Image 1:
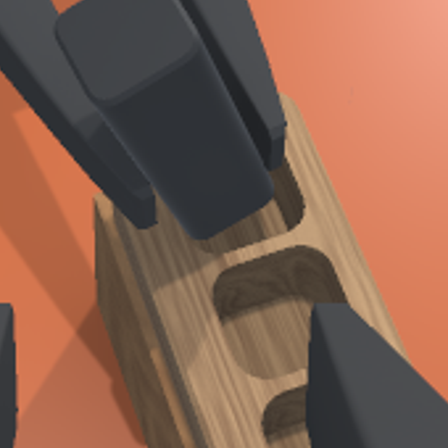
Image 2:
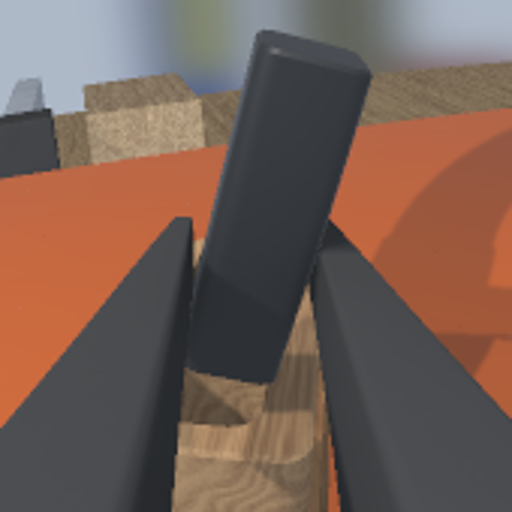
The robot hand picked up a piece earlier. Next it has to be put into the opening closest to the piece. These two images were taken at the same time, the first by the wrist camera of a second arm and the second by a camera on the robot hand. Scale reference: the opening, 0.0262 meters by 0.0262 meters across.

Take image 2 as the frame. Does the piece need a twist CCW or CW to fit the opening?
It needs a 7° twist CW.
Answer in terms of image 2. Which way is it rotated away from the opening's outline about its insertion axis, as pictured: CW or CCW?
CCW
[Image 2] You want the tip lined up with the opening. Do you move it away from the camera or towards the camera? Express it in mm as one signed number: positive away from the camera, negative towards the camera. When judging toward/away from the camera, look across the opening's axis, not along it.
-0.5
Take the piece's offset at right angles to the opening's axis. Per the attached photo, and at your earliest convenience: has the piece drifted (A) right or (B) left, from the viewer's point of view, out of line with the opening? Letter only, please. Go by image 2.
A
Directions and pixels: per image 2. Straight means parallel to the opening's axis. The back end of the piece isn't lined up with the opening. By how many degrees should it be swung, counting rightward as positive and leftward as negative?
-14°
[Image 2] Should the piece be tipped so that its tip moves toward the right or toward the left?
Its tip should move toward the right.
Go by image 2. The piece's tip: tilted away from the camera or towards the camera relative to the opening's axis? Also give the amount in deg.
2 degrees away
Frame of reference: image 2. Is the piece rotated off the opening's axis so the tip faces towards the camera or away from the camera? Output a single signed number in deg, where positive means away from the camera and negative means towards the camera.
+2
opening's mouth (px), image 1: (234, 190)
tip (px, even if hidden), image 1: (215, 184)
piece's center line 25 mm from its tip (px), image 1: (186, 135)
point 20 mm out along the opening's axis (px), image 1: (236, 145)
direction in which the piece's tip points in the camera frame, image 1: [0.27, 0.29, 0.92]
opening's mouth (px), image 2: (206, 386)
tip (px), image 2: (228, 352)
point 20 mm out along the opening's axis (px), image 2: (203, 308)
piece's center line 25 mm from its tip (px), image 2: (256, 251)
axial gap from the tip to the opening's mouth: 8.6 mm
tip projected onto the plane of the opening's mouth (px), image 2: (228, 384)
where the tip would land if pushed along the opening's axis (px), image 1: (215, 202)
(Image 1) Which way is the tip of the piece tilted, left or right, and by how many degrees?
Right, 13 degrees
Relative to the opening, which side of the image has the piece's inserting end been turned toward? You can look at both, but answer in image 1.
Right
